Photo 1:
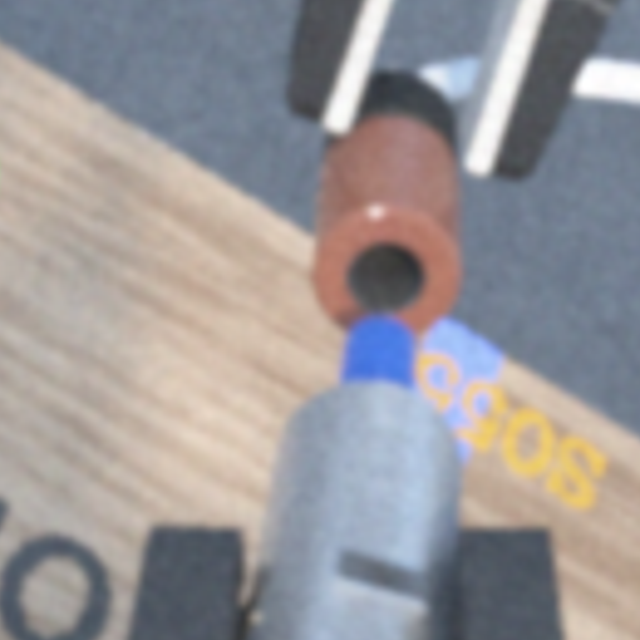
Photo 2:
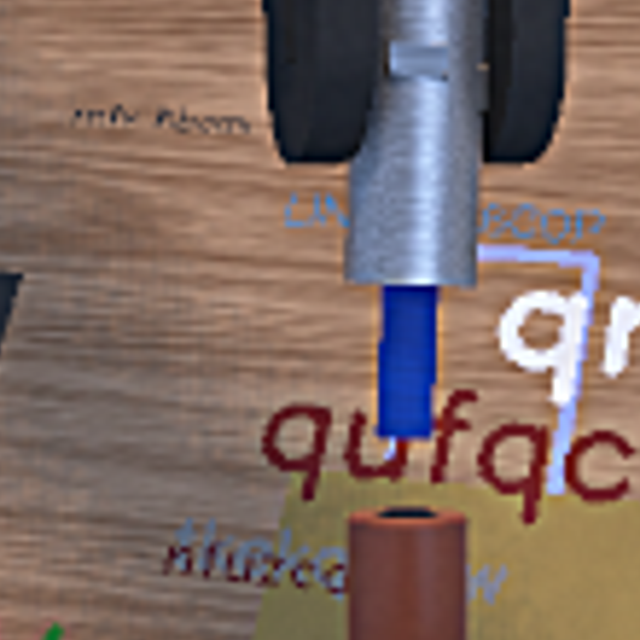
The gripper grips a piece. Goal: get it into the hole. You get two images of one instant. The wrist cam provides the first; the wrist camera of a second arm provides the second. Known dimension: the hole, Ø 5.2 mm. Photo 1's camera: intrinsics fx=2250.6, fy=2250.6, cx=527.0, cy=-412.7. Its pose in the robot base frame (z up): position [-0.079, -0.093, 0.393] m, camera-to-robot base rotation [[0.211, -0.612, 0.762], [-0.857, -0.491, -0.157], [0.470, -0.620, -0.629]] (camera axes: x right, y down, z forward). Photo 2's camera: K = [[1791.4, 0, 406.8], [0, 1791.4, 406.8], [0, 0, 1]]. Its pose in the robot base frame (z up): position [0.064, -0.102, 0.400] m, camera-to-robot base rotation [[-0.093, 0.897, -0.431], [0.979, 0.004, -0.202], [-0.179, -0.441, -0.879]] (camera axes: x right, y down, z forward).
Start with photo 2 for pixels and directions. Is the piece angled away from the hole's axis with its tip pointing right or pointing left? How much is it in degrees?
left, 2°

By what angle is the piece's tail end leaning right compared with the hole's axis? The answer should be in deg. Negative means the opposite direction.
2

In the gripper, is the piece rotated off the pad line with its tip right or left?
left

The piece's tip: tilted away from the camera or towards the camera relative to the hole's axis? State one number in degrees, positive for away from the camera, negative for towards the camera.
0

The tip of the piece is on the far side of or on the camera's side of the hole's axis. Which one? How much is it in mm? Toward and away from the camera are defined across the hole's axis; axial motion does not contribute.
far side, 1.5 mm

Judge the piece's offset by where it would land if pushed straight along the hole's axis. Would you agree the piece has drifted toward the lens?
No
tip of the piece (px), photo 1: (380, 347)
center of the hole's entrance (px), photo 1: (386, 278)
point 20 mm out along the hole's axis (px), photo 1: (380, 451)
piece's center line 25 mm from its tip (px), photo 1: (354, 595)
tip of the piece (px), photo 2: (404, 438)
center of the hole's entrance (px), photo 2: (407, 513)
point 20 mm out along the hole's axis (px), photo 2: (407, 275)
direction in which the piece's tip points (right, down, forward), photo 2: [-0.04, 1.00, 0.06]
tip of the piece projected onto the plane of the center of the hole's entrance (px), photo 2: (404, 511)
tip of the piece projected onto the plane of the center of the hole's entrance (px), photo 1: (382, 297)
